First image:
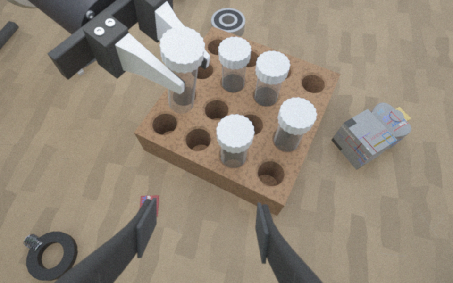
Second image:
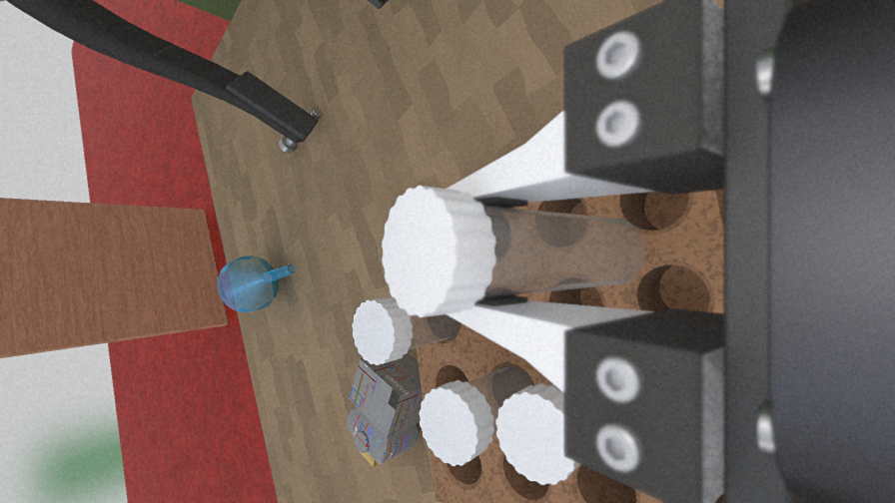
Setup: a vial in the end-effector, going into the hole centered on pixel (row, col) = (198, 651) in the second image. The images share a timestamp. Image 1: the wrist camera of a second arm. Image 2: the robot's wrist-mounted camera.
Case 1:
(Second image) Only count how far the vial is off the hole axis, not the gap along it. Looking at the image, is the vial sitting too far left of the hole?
Yes

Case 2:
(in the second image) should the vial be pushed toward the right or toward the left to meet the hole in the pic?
toward the right

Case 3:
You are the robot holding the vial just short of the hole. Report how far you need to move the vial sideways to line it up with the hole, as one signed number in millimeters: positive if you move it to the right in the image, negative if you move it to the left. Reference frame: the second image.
+6 mm

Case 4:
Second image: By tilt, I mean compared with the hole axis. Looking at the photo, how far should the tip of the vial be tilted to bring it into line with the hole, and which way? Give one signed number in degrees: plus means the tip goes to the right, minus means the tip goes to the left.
-11°

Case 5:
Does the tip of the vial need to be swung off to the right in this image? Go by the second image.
No.

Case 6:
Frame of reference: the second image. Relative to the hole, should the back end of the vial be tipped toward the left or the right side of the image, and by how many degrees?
Toward the right side, 11 degrees

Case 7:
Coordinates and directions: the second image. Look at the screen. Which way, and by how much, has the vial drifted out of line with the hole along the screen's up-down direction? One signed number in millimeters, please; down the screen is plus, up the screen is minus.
+17 mm

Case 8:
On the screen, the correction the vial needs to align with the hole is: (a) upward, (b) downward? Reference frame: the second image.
(a) upward

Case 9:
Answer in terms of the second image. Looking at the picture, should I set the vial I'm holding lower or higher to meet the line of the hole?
higher
